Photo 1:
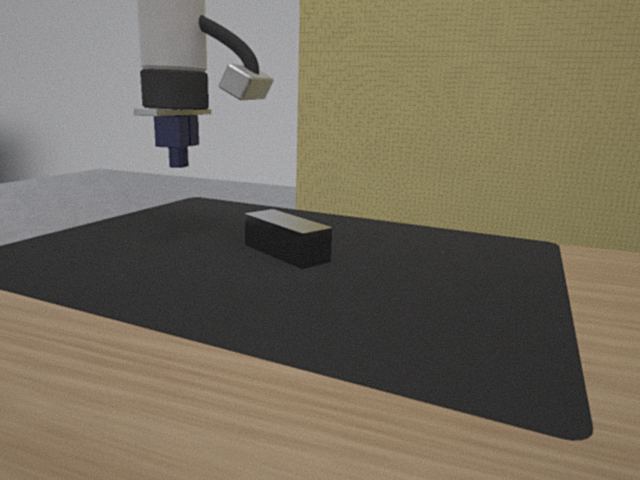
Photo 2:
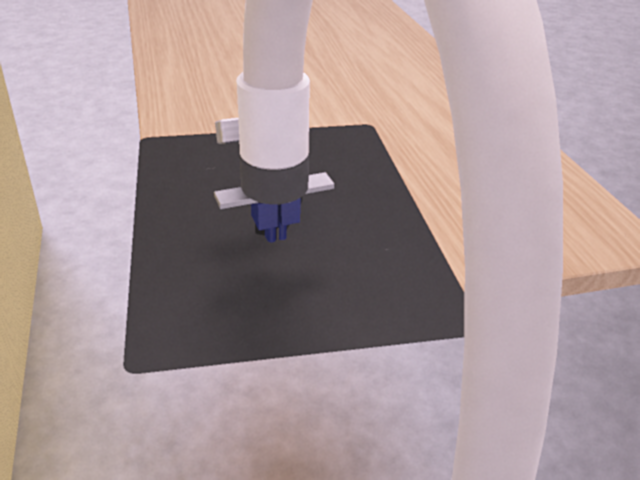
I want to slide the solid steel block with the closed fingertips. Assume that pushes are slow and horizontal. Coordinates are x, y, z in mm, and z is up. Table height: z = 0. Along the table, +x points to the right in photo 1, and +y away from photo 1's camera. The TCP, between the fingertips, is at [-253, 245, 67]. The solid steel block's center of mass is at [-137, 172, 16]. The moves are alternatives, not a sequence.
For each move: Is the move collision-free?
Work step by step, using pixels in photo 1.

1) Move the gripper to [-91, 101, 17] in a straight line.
Path of the gripper's tip: [179, 166] to [339, 261]
Height above the table: 67 mm to 17 mm
After 158 mm, a finger hits the solid steel block at [289, 228].
Answer: No.

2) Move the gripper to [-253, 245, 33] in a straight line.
Path of the gripper's tip: [179, 166] to [180, 199]
Height above the table: 67 mm to 33 mm
Nothing is in the way.
Answer: Yes.

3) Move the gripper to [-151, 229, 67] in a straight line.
Path of the gripper's tip: [179, 166] to [277, 172]
Height above the table: 67 mm to 67 mm
Nothing is in the way.
Answer: Yes.
